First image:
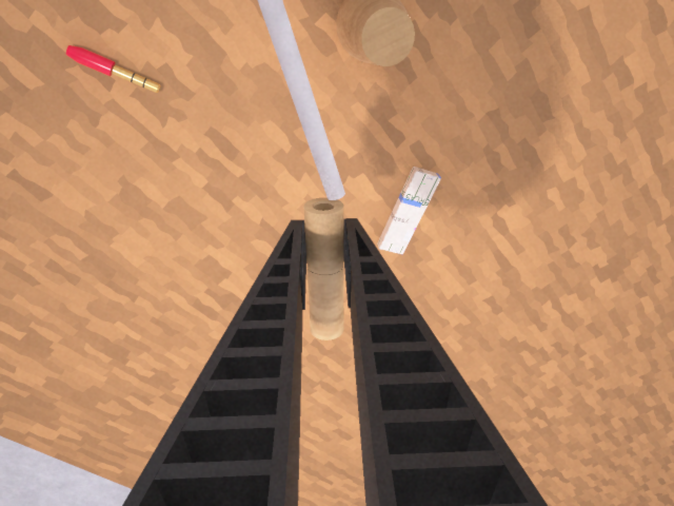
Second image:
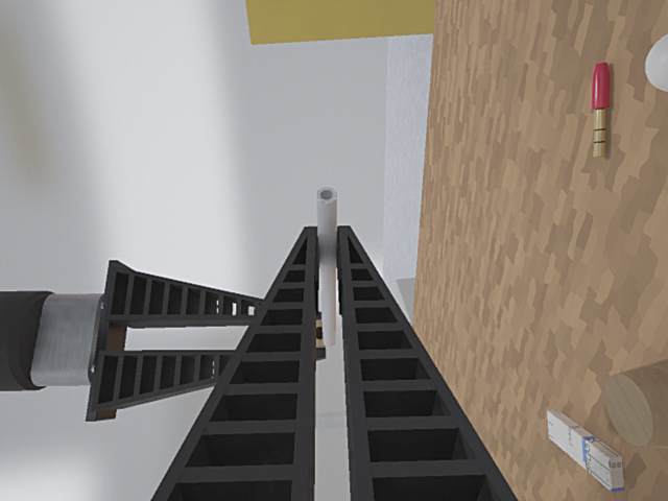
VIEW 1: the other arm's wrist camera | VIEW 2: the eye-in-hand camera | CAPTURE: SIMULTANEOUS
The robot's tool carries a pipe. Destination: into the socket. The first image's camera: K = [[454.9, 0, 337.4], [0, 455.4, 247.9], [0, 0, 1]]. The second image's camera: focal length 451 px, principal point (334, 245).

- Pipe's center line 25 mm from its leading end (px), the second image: (329, 321)
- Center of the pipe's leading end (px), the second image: (329, 341)
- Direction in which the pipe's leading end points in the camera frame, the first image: [0.29, 0.78, 0.55]
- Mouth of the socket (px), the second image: (320, 332)
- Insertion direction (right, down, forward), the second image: [-0.09, 0.31, 0.95]
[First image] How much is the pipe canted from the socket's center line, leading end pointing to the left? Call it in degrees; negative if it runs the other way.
-16
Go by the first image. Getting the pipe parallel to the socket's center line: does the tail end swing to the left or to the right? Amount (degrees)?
16 degrees right
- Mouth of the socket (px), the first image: (323, 205)
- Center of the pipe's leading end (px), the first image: (336, 195)
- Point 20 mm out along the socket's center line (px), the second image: (322, 327)
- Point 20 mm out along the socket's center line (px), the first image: (322, 150)
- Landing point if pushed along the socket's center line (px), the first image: (336, 199)
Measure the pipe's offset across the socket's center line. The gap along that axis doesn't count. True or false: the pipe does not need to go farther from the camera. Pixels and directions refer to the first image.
True
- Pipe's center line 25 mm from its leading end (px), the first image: (314, 131)
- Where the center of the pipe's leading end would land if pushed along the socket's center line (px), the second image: (329, 341)
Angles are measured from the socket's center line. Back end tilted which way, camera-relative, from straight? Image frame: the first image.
Toward the camera.
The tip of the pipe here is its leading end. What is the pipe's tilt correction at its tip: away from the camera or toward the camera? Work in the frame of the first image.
The tip needs 5° toward the camera.
